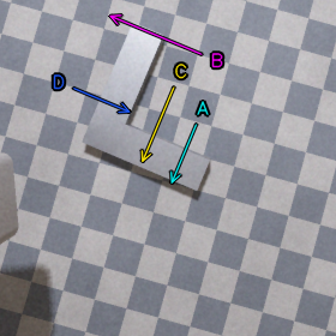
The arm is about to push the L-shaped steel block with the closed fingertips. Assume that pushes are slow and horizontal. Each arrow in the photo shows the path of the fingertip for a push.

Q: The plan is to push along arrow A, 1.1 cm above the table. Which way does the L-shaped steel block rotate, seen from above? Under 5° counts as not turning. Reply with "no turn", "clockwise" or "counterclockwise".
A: clockwise
